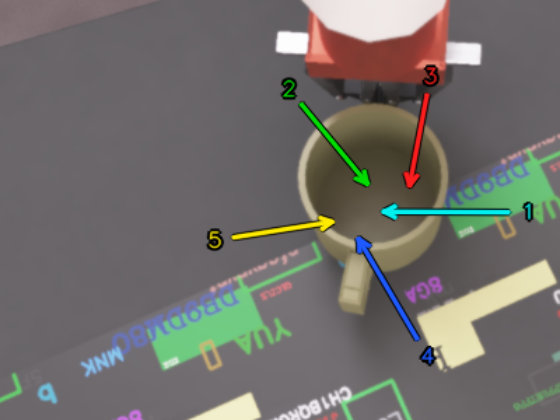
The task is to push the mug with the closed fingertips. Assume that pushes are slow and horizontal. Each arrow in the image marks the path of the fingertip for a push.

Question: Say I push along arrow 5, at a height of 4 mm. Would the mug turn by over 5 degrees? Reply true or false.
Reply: false

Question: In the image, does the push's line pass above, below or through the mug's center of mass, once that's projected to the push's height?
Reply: Through it

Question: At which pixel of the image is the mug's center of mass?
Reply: (373, 205)

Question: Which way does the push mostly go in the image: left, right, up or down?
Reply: right
